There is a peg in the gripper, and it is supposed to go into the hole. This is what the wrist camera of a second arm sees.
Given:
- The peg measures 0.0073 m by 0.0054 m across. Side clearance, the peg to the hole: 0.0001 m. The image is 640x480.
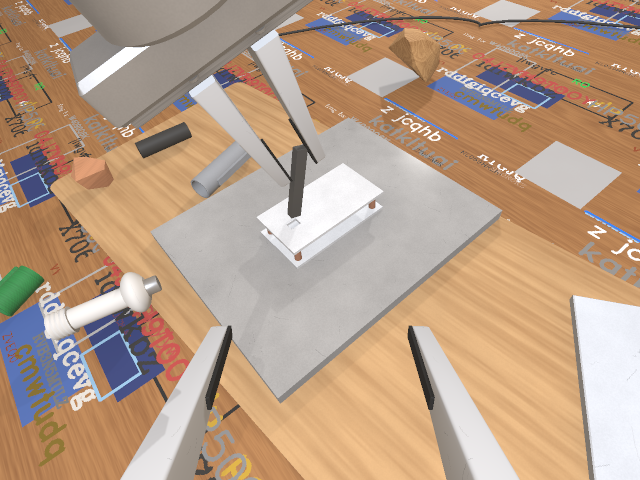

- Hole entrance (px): [293, 223]
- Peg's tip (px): [294, 215]
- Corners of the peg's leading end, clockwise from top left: [287, 214], [296, 211], [300, 216], [291, 218]
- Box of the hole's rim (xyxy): [286, 218, 300, 228]
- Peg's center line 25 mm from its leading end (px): [296, 183]
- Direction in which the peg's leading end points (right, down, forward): [-0.12, 0.76, 0.64]
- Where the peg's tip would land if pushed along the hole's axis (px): [294, 217]

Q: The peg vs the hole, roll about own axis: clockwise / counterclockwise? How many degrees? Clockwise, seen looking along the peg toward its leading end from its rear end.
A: Unclear from this view: probably between 26° clockwise and 2° counterclockwise. I'd look again from closer, or from another side.

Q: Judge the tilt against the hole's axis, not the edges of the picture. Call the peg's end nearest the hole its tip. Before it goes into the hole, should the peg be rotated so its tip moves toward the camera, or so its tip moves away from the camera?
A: It should be rotated so its tip moves away from the camera.

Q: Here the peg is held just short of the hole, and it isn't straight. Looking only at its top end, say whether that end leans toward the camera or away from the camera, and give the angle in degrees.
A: Away from the camera, 9°

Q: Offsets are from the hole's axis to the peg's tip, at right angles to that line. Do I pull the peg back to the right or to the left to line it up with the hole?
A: left

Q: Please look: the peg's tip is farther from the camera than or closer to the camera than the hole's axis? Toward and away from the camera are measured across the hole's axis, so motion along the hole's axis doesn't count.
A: Farther

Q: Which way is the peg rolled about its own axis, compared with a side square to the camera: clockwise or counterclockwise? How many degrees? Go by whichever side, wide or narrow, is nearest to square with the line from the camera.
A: Hard to tell from this view: probably between 18° counterclockwise and 47° counterclockwise. A closer look or another angle would help.

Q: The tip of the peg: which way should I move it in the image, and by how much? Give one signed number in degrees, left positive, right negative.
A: -13°

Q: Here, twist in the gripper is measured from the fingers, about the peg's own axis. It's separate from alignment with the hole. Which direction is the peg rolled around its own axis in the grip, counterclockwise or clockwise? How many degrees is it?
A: Can't tell exactly from this view: probably between 2° clockwise and 27° counterclockwise. I'd look again from closer, or from another side.
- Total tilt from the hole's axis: 15°
